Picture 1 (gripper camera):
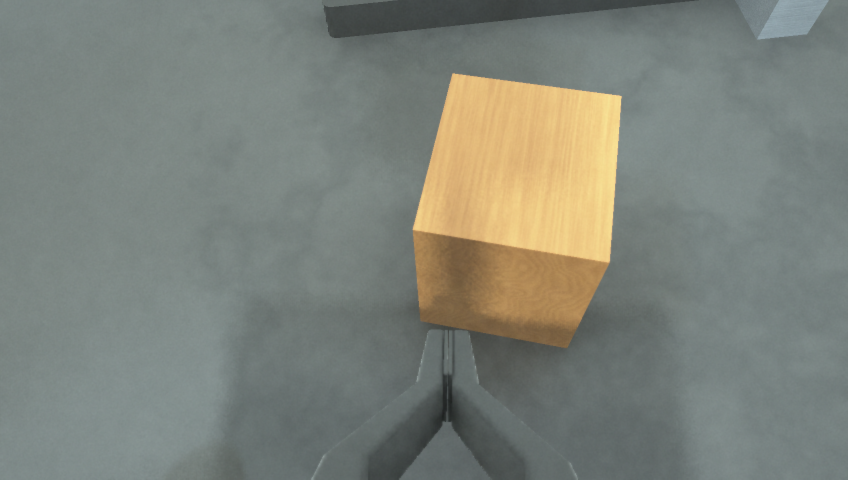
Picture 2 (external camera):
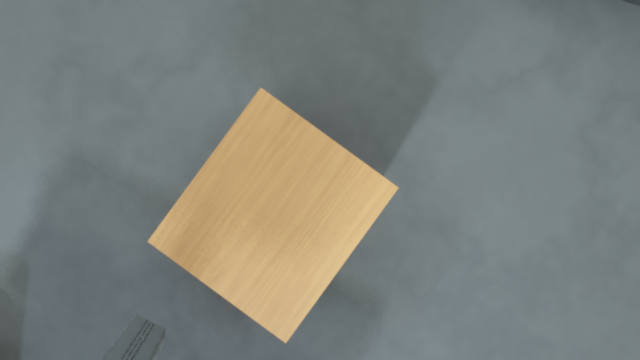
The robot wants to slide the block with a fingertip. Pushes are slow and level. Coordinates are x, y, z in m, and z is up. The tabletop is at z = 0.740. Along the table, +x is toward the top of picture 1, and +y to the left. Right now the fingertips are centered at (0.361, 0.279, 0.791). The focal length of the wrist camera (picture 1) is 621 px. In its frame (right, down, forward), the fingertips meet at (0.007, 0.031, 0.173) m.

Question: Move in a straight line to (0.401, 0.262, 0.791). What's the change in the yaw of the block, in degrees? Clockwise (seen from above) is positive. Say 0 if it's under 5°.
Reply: 0

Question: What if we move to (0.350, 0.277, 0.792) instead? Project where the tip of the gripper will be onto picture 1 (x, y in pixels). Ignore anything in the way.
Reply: (455, 390)

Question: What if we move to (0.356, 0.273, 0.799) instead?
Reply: (471, 359)
